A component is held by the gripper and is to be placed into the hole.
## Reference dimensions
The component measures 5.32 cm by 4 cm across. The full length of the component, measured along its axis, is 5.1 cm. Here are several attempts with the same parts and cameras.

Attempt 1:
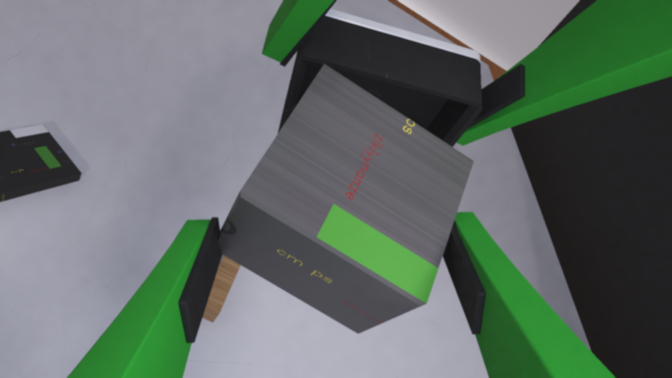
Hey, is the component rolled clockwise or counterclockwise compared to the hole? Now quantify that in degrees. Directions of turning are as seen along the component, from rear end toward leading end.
clockwise, 8 degrees
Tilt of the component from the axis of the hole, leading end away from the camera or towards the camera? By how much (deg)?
away, 5 degrees
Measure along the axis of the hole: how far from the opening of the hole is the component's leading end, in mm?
12 mm

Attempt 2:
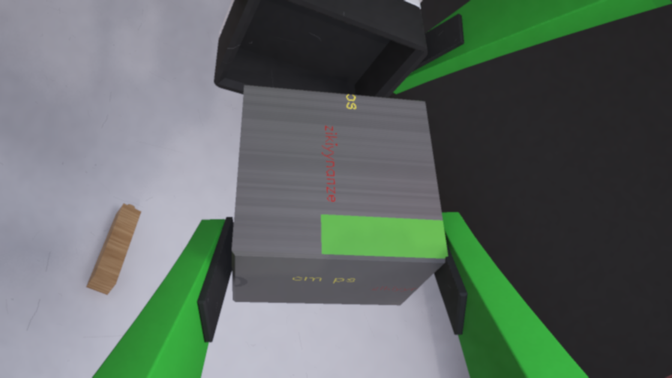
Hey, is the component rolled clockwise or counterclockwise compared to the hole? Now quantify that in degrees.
counterclockwise, 17 degrees
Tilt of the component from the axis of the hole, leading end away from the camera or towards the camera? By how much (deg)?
0 degrees
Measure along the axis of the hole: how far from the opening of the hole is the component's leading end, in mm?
26 mm

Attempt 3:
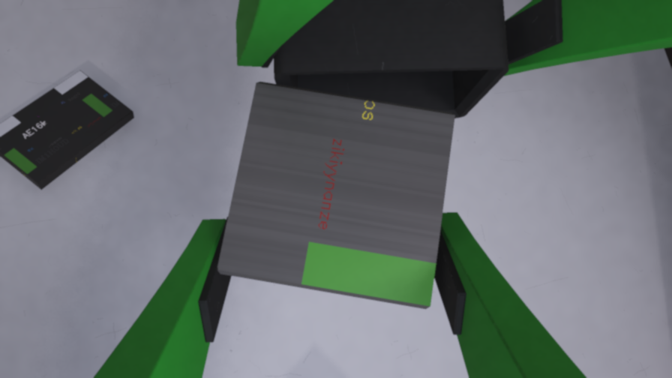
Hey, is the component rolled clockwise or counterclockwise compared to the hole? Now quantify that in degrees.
0 degrees
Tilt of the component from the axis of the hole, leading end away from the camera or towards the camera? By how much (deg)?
away, 4 degrees
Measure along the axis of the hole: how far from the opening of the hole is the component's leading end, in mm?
6 mm

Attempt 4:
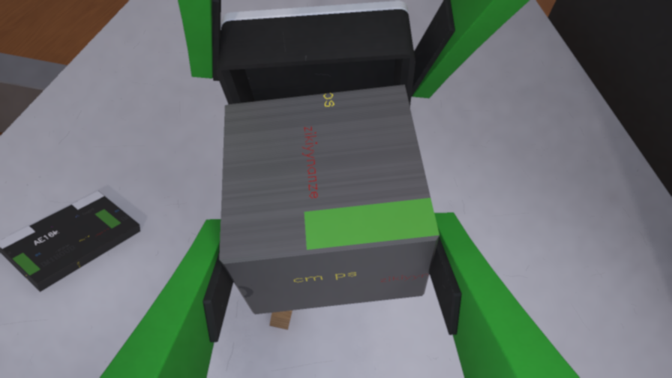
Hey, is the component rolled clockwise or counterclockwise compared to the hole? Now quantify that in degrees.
0 degrees
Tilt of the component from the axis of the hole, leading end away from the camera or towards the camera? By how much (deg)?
away, 4 degrees
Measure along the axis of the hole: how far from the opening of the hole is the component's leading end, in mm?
13 mm

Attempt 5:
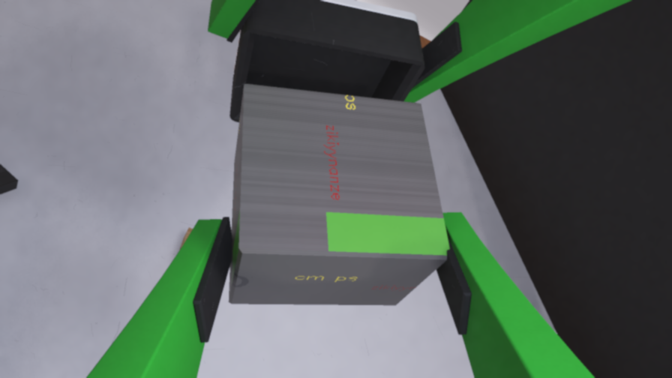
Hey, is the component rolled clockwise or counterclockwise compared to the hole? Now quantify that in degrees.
counterclockwise, 2 degrees
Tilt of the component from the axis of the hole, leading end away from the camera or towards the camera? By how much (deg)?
away, 1 degree
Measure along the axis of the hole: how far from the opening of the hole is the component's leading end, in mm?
23 mm

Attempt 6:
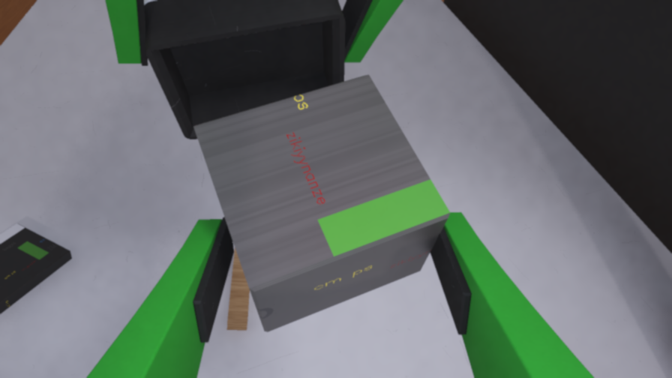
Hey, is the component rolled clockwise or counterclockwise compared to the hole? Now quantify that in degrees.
clockwise, 2 degrees
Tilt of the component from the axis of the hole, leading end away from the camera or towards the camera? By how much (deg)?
towards, 1 degree
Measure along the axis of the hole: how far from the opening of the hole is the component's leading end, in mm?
25 mm

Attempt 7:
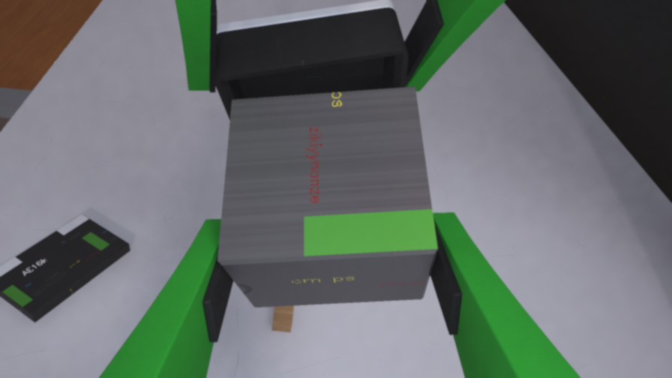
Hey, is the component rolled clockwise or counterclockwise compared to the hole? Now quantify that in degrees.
counterclockwise, 1 degree
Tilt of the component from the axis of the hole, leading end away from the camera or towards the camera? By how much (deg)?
away, 1 degree
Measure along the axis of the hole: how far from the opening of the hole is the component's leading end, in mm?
15 mm

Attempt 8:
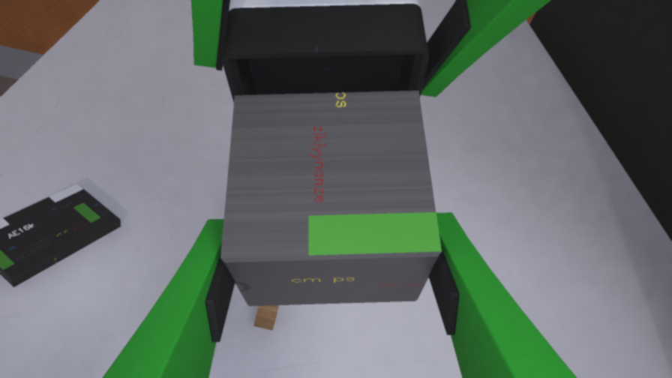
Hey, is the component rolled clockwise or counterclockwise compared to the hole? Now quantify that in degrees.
0 degrees
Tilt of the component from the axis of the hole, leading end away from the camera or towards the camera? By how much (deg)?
0 degrees
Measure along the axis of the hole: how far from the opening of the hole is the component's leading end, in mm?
11 mm
